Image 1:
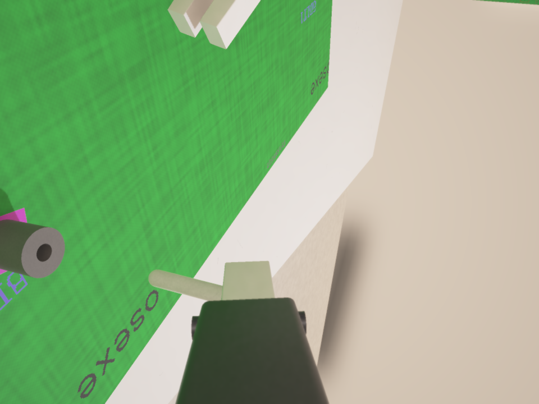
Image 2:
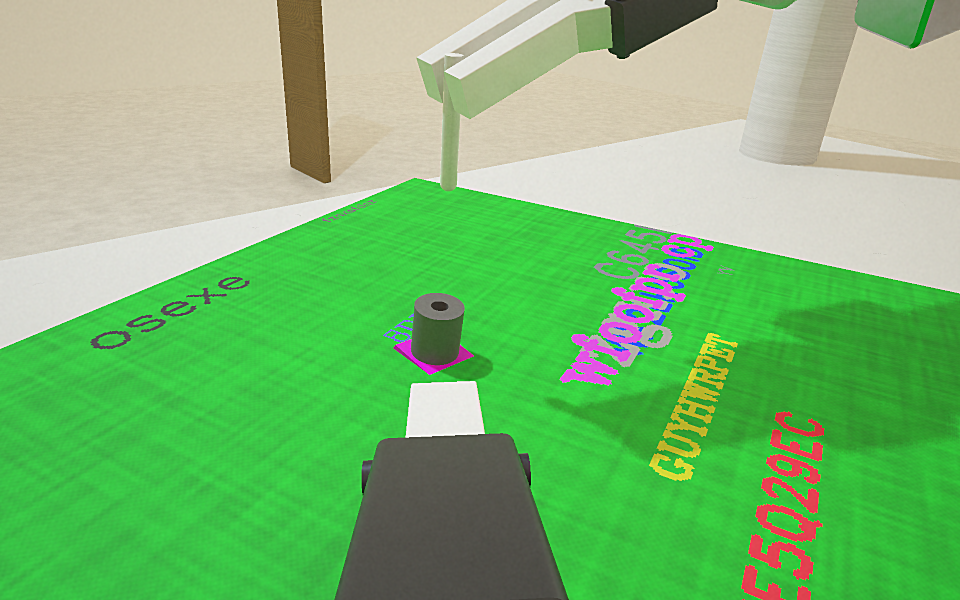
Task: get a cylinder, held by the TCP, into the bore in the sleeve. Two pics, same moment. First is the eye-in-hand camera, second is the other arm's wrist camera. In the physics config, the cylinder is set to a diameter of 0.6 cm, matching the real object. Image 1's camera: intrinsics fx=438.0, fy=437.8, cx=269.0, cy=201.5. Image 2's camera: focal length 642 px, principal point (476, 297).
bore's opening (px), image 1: (44, 252)
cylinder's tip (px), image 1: (150, 276)
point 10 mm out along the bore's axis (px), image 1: (64, 257)
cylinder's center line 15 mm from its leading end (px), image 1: (187, 286)
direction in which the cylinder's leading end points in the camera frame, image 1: [-0.93, -0.17, 0.31]
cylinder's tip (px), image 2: (448, 191)
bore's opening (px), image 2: (439, 306)
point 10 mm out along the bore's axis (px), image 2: (442, 284)
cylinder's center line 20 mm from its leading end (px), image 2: (450, 134)
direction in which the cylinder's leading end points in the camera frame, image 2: [-0.06, 0.86, 0.50]
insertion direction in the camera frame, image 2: [-0.12, 0.85, 0.52]
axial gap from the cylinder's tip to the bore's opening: 48.0 mm
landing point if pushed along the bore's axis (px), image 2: (436, 306)
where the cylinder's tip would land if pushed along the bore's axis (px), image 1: (47, 253)
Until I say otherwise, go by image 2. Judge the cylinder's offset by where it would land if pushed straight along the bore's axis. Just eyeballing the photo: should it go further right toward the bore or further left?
It should go further right.
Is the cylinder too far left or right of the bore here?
left
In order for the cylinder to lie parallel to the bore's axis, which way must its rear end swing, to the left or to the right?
right
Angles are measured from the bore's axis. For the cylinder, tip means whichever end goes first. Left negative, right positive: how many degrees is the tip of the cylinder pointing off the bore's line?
3.3°
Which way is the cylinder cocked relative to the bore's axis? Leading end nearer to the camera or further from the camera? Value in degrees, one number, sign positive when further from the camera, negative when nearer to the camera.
-1.2
